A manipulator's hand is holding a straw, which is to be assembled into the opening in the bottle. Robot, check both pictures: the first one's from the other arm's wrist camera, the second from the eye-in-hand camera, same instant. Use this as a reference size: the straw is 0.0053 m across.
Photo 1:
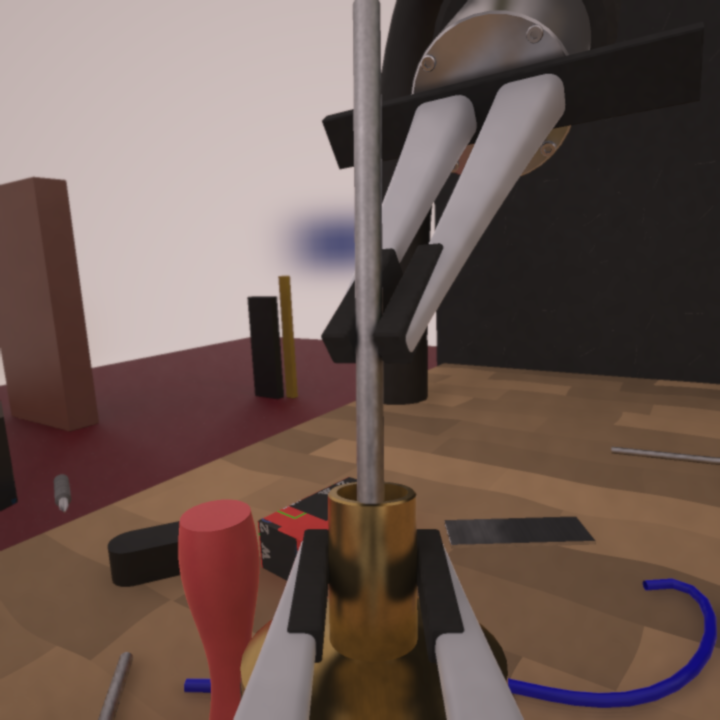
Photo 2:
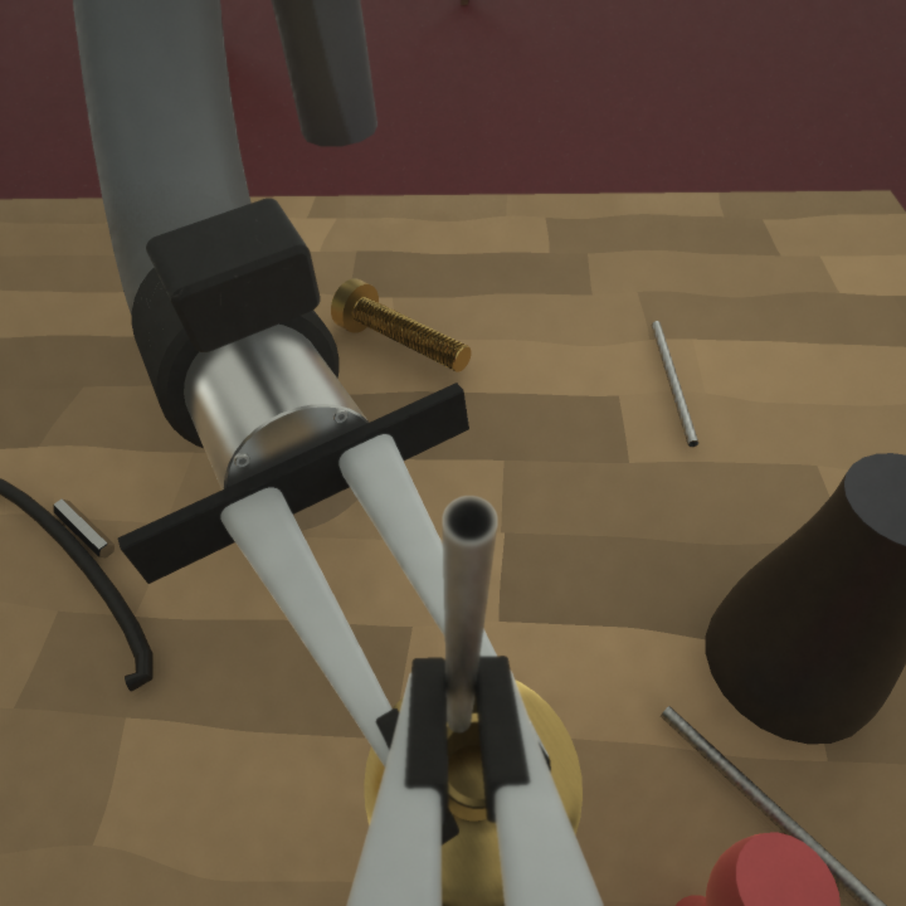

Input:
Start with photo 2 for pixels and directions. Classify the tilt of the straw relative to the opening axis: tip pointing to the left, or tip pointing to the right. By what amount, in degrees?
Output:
0°
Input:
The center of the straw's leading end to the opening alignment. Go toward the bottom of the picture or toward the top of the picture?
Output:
Down
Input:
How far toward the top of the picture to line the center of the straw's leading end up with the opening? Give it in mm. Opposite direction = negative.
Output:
-7.8
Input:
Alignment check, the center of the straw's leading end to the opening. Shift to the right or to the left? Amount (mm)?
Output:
Right, 4.0 mm
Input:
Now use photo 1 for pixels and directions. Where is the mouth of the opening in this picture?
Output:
(372, 491)
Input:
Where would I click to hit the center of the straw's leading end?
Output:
(370, 499)
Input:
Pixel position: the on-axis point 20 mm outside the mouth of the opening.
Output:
(371, 397)
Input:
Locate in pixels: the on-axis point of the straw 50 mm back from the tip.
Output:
(368, 242)
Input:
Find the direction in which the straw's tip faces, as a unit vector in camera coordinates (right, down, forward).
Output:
[0.01, 1.00, 0.02]
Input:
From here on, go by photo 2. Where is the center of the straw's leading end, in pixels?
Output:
(459, 719)
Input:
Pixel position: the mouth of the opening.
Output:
(477, 759)
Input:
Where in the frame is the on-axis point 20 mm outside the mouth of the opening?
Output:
(481, 742)
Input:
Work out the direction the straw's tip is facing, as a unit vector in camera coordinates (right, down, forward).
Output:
[0.00, 0.54, 0.84]
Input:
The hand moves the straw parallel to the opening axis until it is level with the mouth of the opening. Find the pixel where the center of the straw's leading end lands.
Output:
(459, 720)
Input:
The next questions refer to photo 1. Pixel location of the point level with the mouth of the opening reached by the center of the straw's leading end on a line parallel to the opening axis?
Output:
(370, 503)
